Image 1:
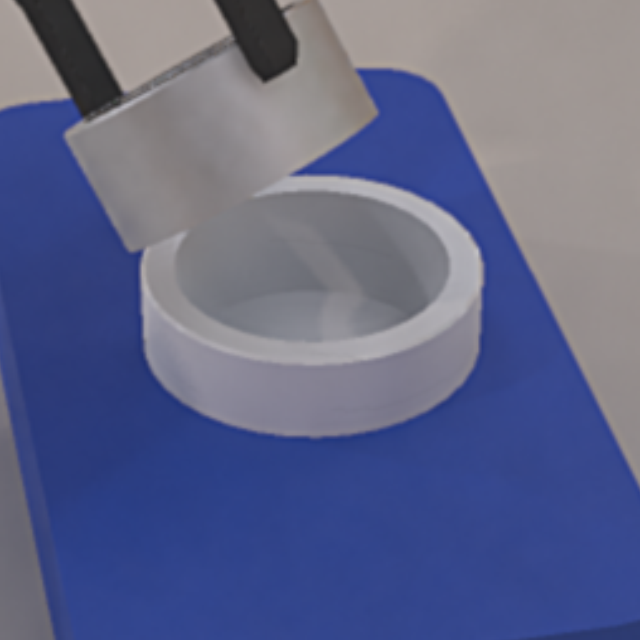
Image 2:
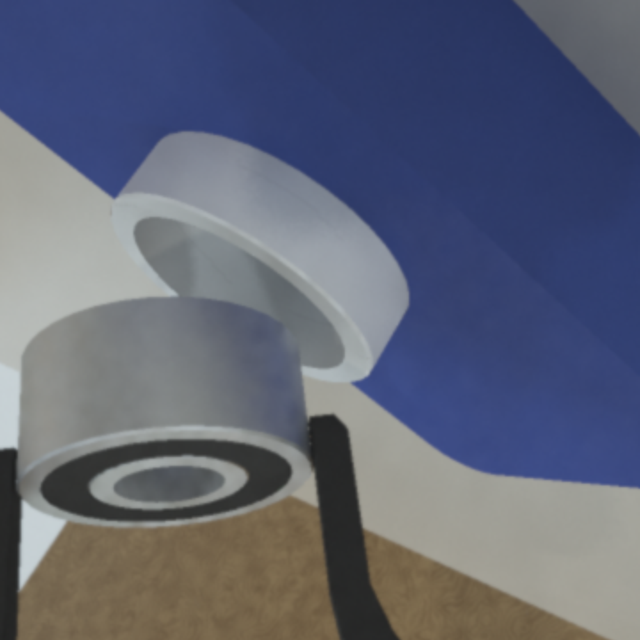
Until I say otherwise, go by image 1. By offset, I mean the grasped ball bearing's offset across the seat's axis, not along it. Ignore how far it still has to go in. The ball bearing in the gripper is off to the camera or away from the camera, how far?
To the camera, 5.8 mm.
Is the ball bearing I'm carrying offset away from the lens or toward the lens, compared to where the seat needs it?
It's offset toward the lens.
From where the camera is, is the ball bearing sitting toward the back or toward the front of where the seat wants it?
front
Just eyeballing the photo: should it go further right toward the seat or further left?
It should go further right.
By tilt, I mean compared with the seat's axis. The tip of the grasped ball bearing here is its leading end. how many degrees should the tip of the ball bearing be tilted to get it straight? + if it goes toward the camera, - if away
-25.1°
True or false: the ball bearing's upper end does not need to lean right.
false
